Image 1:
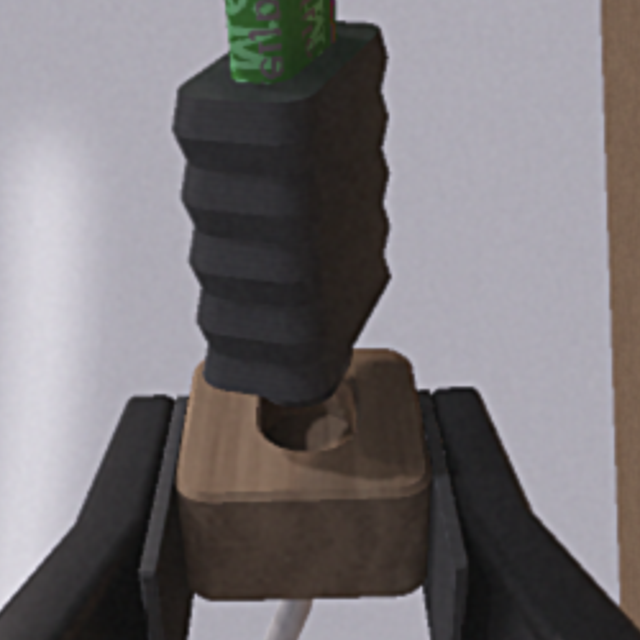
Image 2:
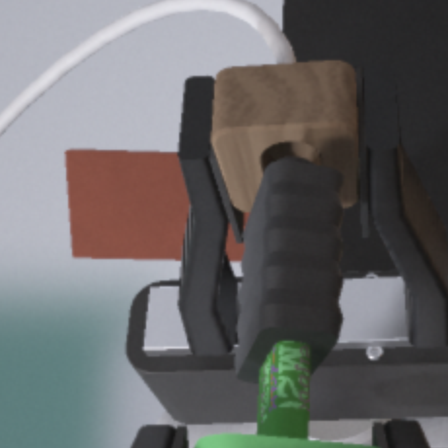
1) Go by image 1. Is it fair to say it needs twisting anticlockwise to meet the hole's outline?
Yes
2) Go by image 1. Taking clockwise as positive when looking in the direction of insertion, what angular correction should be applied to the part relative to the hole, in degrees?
-20°
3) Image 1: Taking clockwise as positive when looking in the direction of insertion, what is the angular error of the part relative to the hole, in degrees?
20°
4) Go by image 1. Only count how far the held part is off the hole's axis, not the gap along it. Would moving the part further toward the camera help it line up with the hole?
Yes
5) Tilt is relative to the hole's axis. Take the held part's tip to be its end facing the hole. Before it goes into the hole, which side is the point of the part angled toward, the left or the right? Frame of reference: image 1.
It's angled toward the right.
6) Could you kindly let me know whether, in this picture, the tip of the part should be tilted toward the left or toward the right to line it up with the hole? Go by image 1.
The tip should be tilted toward the left.
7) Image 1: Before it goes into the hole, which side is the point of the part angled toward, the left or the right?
It's angled toward the right.
